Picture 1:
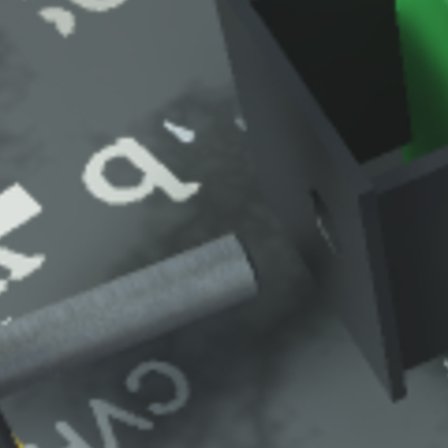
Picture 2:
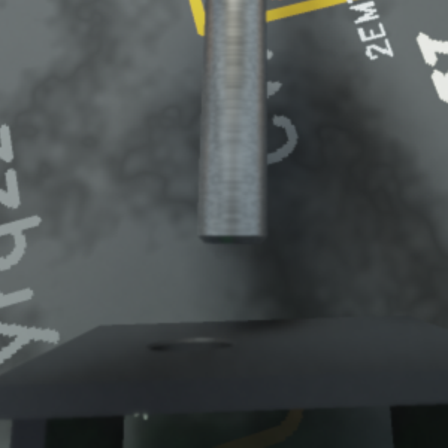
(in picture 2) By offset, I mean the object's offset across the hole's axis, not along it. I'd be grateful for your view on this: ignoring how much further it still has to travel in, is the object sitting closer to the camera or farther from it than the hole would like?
farther
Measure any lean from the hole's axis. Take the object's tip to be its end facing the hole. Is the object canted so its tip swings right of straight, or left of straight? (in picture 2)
Left
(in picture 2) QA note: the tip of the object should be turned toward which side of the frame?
Right
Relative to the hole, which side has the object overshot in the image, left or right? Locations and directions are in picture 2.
Right
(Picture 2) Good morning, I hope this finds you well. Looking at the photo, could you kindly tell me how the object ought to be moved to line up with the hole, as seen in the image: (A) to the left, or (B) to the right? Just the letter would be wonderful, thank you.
A
